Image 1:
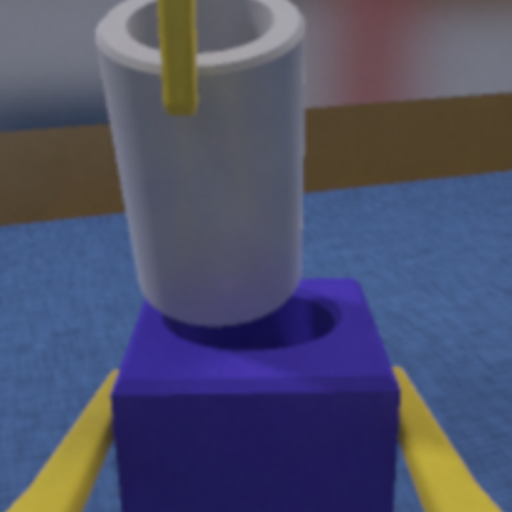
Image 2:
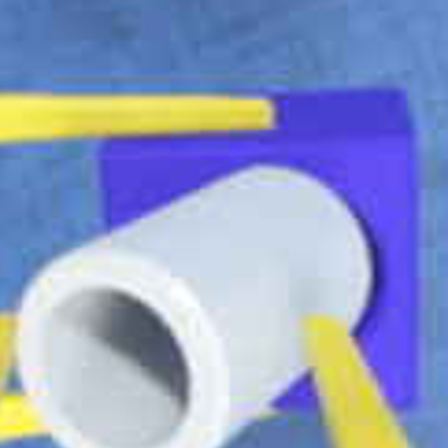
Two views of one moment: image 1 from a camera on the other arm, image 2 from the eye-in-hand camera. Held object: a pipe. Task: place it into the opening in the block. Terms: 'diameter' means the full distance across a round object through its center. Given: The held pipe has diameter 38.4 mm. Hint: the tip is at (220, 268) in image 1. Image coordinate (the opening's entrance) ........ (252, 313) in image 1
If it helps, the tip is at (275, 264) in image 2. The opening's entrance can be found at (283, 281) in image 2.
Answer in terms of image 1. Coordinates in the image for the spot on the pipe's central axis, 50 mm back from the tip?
(204, 67)
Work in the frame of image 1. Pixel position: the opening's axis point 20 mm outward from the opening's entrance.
(251, 233)
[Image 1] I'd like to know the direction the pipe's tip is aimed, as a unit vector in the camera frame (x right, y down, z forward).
[0.03, 0.72, 0.70]
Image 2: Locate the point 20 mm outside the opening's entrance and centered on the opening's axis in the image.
(278, 315)
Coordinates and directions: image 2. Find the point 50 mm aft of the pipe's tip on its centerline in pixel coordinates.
(143, 351)
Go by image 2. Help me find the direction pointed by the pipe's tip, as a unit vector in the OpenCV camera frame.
[0.49, -0.29, 0.82]
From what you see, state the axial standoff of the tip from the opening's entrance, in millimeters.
11.7 mm
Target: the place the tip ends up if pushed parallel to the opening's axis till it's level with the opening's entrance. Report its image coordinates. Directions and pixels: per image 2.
(278, 246)
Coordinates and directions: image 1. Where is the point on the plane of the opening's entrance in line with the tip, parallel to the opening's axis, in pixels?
(221, 315)
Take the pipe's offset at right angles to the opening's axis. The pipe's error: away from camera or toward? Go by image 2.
Toward the camera.
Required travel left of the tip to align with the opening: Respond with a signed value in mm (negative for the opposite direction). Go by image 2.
-2.0
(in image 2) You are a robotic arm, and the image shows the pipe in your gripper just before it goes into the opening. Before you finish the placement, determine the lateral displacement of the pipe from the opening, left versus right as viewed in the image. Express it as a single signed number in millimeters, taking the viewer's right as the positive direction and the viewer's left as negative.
-2.0 mm
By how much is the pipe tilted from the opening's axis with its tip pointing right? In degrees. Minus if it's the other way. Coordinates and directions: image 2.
+21
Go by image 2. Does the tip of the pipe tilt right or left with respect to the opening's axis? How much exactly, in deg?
right, 21°
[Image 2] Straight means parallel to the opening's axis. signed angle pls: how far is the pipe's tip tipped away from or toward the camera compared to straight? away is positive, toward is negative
-3°
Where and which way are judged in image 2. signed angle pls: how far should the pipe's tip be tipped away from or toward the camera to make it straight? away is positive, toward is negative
+3°
